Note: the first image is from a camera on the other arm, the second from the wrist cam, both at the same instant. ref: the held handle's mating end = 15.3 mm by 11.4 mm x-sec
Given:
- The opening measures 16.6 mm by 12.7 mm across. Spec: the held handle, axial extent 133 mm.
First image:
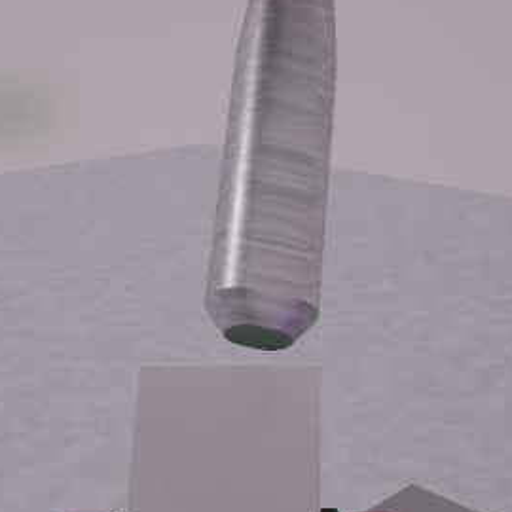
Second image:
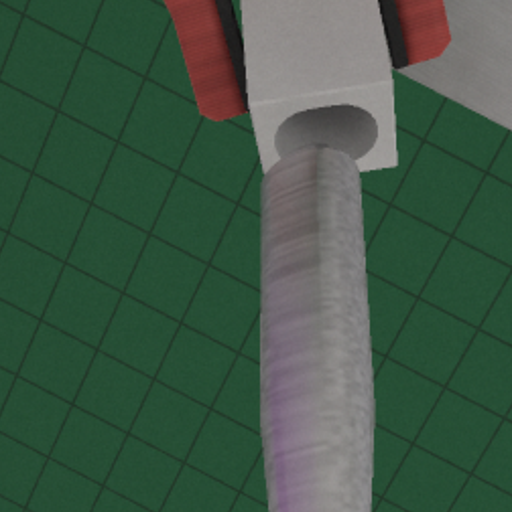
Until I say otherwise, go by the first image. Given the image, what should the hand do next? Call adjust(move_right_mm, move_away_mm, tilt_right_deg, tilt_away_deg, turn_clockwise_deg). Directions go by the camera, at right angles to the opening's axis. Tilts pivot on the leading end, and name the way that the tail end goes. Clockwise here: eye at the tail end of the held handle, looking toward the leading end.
adjust(-2.8, 2.3, -3, 1, 21)
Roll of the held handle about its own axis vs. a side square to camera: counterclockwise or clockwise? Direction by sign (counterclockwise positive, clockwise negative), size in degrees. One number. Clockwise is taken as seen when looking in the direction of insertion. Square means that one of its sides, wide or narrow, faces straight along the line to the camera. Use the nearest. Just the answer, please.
15
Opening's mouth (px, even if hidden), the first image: [235, 391]
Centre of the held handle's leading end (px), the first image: [258, 337]
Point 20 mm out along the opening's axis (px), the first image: [240, 258]
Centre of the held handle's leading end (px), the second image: [309, 162]
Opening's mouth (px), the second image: [326, 137]
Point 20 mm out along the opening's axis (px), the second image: [338, 232]
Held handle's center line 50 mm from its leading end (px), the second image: [317, 444]
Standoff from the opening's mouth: 7 mm
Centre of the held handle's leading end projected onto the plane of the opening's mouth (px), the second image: [306, 131]
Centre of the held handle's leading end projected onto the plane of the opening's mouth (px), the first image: [256, 385]
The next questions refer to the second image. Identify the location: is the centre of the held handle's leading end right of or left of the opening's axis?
Left
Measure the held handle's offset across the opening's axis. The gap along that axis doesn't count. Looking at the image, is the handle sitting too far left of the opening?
Yes
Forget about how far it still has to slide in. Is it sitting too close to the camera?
Yes
